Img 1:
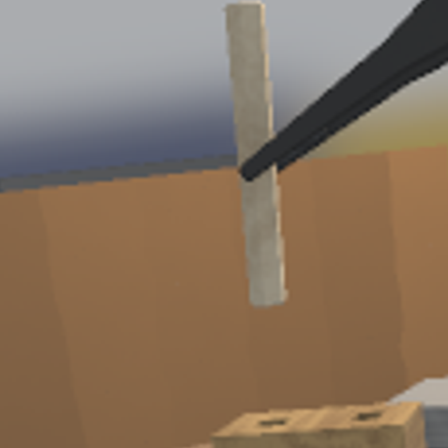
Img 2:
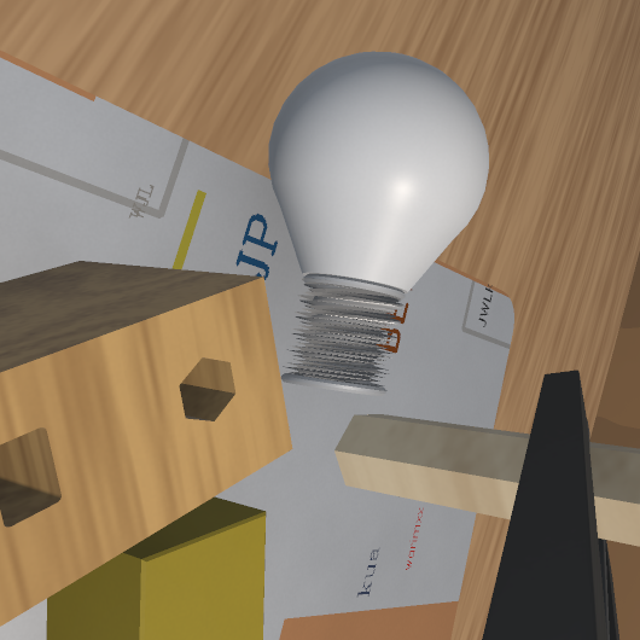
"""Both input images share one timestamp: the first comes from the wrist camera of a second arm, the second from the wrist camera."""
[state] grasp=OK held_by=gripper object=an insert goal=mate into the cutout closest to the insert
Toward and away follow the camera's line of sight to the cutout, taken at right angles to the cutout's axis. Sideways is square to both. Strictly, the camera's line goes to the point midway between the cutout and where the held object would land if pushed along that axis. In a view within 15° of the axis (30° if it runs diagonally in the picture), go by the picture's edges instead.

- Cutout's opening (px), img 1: (272, 422)
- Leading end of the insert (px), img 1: (268, 303)
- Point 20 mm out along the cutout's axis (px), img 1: (264, 358)
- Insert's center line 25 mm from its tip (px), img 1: (261, 217)
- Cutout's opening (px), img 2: (208, 389)
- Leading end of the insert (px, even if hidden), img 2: (362, 448)
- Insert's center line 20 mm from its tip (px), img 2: (466, 466)
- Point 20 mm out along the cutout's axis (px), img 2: (294, 405)
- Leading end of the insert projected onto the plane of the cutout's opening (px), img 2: (199, 414)
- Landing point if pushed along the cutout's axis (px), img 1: (282, 419)
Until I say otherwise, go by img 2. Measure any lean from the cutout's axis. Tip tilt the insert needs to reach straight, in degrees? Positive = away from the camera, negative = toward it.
-5.9°
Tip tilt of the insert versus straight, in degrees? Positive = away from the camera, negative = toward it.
+5.9°
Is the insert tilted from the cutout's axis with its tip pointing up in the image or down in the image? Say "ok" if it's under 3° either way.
ok
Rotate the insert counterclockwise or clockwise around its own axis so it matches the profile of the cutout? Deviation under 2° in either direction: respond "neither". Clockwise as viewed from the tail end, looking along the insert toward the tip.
Clockwise
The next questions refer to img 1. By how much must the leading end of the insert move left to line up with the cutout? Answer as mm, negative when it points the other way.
3
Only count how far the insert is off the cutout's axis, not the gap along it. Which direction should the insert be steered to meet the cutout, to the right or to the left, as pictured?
It should be steered to the left.
